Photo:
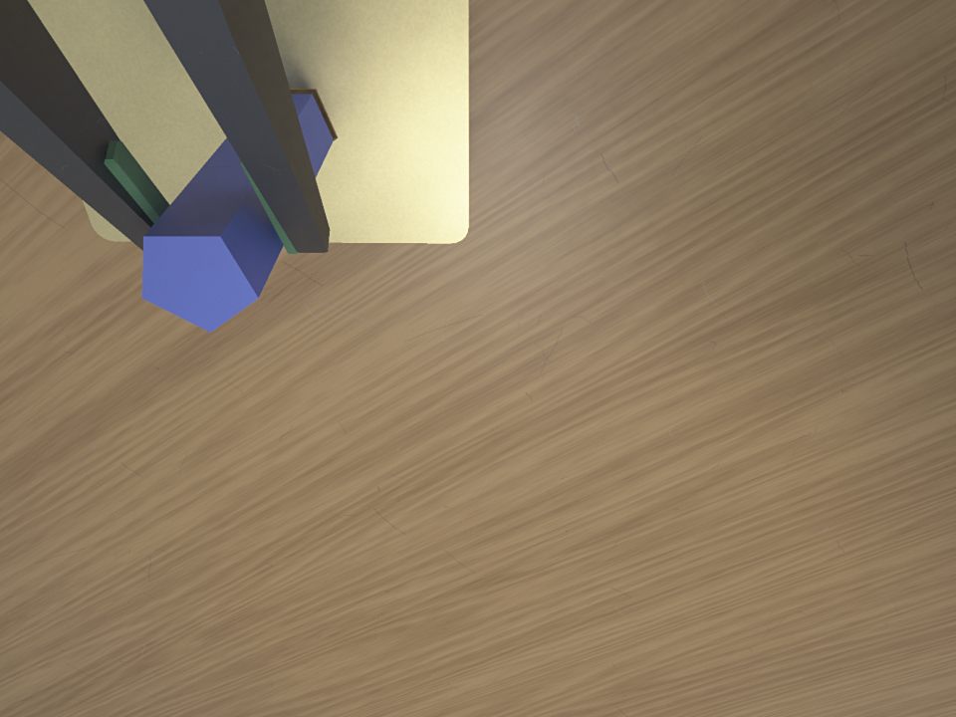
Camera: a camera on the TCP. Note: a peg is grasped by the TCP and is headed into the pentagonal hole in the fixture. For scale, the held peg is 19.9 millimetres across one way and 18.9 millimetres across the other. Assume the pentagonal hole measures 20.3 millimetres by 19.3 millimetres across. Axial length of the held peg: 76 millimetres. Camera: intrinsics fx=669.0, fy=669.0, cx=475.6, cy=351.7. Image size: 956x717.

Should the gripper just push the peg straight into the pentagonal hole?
Yes. It's lined up and straight, so push it straight in.

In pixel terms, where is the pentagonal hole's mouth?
(295, 124)

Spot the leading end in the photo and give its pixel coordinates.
(293, 128)

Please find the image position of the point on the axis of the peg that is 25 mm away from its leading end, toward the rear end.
(269, 165)

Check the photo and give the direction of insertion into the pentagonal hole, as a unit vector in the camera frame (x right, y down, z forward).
[0.00, -0.60, 0.80]

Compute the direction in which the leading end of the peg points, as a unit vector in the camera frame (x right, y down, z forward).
[0.00, -0.61, 0.79]

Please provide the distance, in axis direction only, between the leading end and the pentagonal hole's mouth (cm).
0.25

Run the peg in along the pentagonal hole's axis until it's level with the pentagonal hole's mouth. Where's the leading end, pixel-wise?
(295, 124)

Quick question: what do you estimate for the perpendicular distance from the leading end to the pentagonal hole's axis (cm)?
0.01
